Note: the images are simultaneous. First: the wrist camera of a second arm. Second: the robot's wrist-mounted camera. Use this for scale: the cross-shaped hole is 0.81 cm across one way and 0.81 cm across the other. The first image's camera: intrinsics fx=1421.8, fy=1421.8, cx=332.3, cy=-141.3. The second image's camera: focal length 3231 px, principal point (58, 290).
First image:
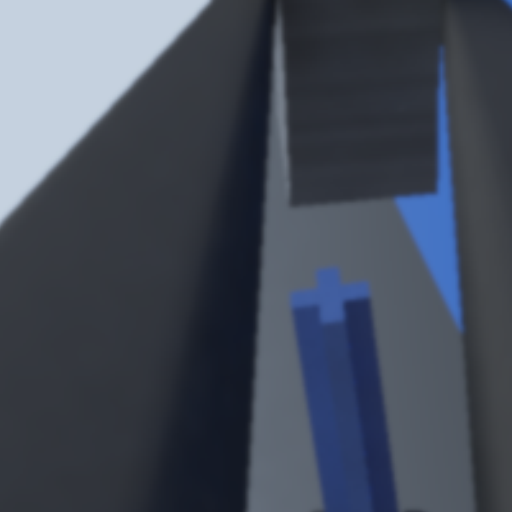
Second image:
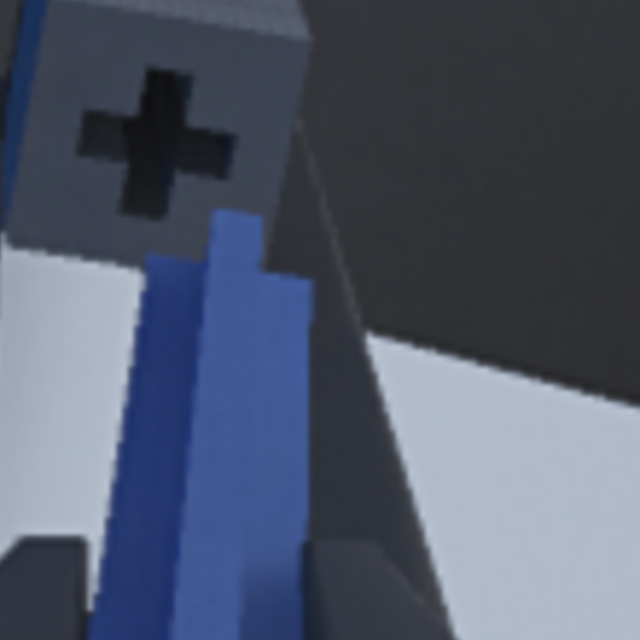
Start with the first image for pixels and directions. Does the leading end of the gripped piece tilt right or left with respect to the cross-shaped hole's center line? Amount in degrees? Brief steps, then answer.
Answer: Leading end at (329, 294)
20 mm back along its center line: (352, 444)
If it were straight, that would be at (334, 437)
The difference has a component of 17.5 px right
At about 9.54 px/mm, that's 17.5 / 9.54 = 1.8 mm
Its back end leans asin(1.8 / 20) = 5° that way, so its leading end points left
Final answer: 5 degrees left
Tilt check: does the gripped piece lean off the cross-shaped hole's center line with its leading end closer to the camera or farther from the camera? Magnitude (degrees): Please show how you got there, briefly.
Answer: Leading end at (329, 294)
20 mm back along its center line: (352, 444)
If it were straight, that would be at (334, 437)
The difference has a component of 7.2 px closer to the camera
At about 7.79 px/mm, that's 7.2 / 7.79 = 0.9 mm
Its back end leans asin(0.9 / 20) = 3° that way, so its leading end points farther from the camera
Final answer: 3 degrees farther
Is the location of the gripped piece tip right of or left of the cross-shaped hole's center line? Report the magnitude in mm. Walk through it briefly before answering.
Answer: Leading end at (329, 294), cross-shaped hole at (355, 153)
Gap along the axis ≈ 15.3 mm
Pushed straight in, it lands at (326, 171)
Its miss has a component of 29.4 px left
Scale that way ≈ 10.56 px/mm
Offset = 29.4 / 10.56 = 2.8 mm
Final answer: 2.8 mm left
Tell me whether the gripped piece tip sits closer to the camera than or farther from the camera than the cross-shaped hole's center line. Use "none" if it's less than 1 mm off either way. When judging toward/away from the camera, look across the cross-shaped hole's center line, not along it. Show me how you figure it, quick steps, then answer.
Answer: The first image: leading end at (329, 294), cross-shaped hole at (355, 153)
The second image: leading end at (224, 289), cross-shaped hole at (156, 144)
Let g be the gap along the axis, d the offset away from the first image's camera, and s the offset to the right in the first image
s ≈ -2.8 mm
In the first image it looks 13.6 mm out along the axis: 0.78 g - 0.62 d - 0.01 s = 13.6
In the second image it looks 7.3 mm out along the axis: 0.28 g - 0.93 d - 0.24 s = 7.3
Solving: g = 15.4 mm, d = -2.5 mm
Final answer: closer
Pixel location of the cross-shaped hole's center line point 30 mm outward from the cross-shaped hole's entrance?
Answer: (359, 381)
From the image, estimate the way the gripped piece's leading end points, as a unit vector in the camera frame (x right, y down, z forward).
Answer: [-0.11, -0.91, -0.41]
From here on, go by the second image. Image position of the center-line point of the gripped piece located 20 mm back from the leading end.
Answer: (210, 458)
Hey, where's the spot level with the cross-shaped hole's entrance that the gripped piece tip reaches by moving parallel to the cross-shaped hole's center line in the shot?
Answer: (205, 195)
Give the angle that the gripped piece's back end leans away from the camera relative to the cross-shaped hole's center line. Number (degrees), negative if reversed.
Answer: 1
